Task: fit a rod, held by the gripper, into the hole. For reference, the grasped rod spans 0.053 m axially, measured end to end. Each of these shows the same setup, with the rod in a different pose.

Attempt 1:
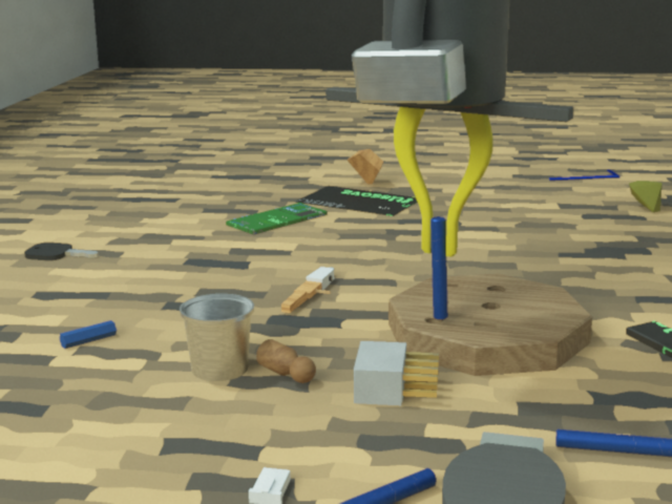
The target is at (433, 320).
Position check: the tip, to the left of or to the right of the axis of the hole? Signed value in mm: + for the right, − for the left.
3
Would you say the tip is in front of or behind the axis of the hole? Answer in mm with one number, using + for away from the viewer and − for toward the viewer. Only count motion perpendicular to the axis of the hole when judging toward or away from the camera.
-2
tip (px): (440, 317)
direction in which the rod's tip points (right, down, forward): [0.05, 0.95, 0.30]

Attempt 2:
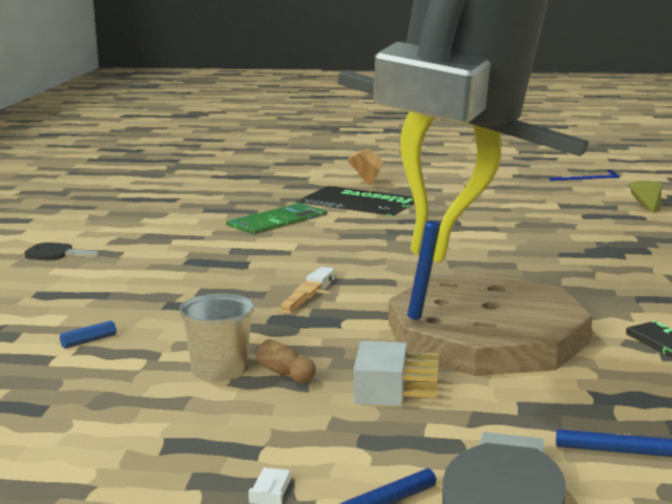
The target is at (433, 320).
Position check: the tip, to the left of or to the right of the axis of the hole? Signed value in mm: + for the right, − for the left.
-10
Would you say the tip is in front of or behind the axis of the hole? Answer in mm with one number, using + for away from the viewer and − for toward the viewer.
-4
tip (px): (414, 317)
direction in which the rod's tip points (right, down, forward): [-0.15, 0.90, 0.41]
